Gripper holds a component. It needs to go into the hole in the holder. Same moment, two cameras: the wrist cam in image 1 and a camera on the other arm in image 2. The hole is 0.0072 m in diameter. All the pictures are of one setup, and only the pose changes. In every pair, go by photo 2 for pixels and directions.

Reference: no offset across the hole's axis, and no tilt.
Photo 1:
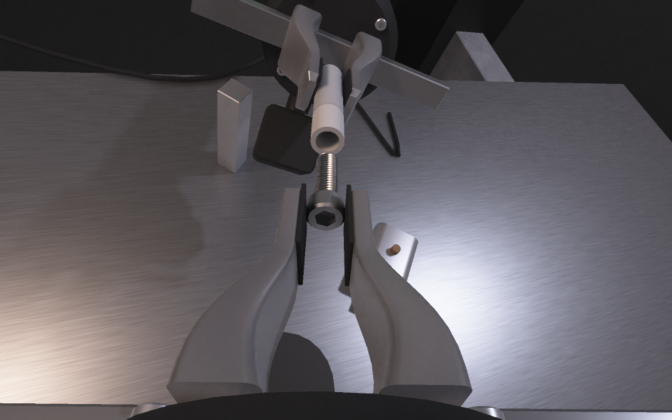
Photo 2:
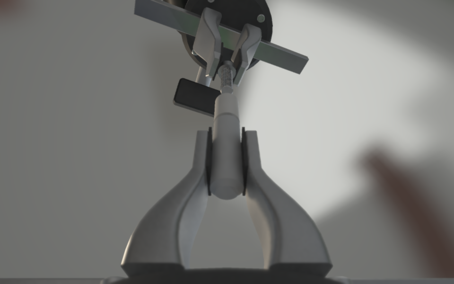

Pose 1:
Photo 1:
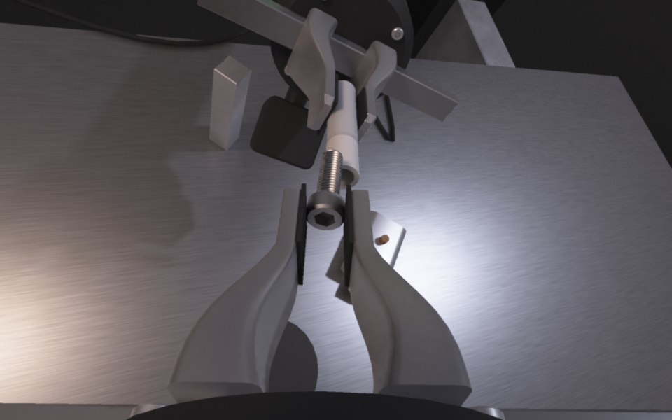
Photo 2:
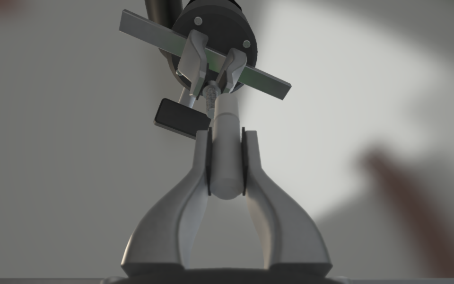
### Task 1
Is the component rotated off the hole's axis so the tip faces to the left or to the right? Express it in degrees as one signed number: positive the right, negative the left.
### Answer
4
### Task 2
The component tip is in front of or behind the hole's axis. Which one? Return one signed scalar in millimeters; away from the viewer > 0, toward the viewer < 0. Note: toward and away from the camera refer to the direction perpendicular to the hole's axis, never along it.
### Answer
7
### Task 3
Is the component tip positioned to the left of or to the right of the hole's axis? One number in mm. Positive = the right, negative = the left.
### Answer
-6
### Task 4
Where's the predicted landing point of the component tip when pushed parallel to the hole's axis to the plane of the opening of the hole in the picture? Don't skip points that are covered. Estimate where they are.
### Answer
(212, 114)
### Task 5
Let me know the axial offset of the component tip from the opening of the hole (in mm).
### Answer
1 mm

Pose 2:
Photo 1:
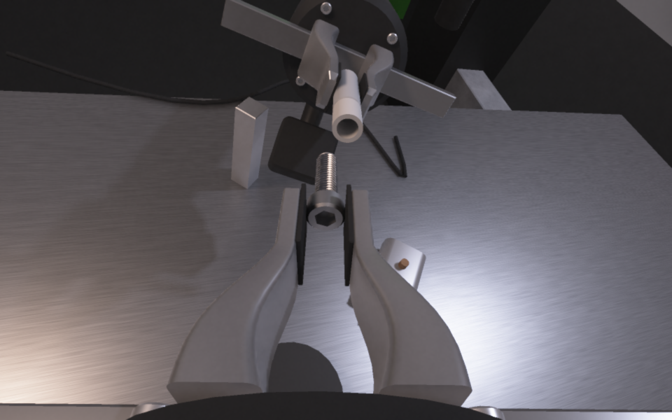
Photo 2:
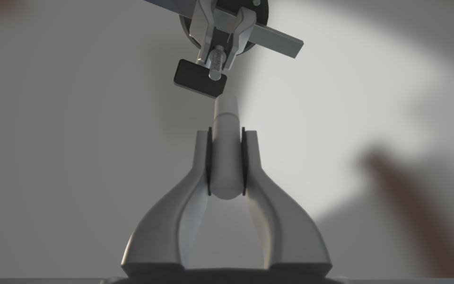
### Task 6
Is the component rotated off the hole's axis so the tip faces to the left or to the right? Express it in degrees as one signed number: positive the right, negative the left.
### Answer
-3
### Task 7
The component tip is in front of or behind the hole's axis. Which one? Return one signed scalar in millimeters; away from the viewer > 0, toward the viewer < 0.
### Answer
-1
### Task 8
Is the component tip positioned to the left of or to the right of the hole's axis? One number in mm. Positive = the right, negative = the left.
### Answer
-6
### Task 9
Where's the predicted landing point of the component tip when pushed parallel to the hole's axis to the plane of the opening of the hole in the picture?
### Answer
(213, 99)
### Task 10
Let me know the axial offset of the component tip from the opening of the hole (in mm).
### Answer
21 mm
